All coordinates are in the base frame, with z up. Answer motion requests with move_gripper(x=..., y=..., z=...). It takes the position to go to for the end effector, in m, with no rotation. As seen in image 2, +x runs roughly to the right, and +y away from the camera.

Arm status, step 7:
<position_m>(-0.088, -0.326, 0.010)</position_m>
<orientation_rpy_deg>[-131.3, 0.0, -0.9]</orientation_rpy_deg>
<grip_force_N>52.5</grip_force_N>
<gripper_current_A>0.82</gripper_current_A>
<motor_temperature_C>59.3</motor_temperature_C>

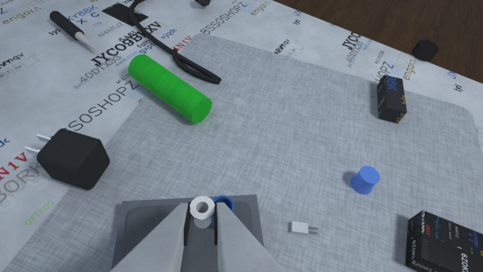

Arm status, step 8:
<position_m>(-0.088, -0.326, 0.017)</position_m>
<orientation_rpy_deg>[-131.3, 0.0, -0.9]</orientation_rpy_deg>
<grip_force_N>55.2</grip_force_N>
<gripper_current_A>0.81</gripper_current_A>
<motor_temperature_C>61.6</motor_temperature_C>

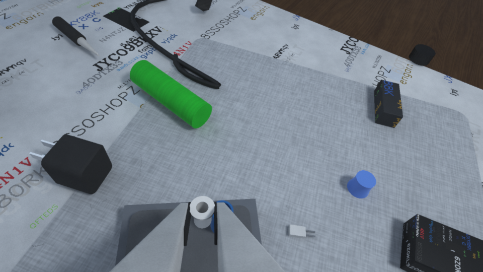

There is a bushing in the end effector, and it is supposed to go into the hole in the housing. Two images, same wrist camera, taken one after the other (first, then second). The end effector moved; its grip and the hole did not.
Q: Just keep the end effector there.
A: move_gripper(x=-0.088, y=-0.326, z=0.017)
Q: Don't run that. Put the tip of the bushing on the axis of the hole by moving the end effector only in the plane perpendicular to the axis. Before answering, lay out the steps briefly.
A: Now at (-0.088, -0.326, 0.017)
Move by (0.013, 0.010, 0.000)
x: -0.088 + 0.013 = -0.075
y: -0.326 + 0.010 = -0.316
z: 0.017 + 0.000 = 0.017
Answer: move_gripper(x=-0.075, y=-0.316, z=0.017)
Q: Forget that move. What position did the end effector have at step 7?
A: (-0.088, -0.326, 0.010)
